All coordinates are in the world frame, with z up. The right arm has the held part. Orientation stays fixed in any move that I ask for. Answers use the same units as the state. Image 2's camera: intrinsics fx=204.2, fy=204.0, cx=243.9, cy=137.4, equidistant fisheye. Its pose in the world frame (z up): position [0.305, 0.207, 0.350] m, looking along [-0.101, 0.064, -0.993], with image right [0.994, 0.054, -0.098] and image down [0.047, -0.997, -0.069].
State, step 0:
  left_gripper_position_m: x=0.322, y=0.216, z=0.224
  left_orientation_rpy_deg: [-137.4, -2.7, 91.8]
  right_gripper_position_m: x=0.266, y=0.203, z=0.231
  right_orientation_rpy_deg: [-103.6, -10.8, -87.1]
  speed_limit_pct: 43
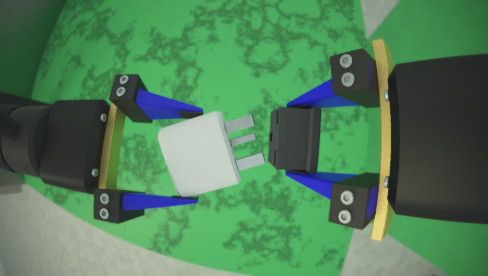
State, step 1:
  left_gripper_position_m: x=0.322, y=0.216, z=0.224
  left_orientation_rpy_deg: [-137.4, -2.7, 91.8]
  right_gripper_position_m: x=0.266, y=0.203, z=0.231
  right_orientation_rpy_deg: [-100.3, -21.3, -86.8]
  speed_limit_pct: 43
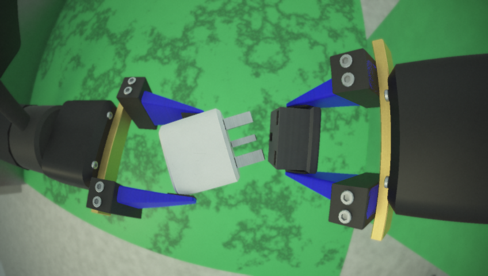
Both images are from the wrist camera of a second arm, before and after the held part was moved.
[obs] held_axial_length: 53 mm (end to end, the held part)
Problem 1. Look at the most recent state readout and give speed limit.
43%
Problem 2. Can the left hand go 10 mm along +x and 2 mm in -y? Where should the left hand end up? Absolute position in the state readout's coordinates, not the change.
x=0.332, y=0.214, z=0.224
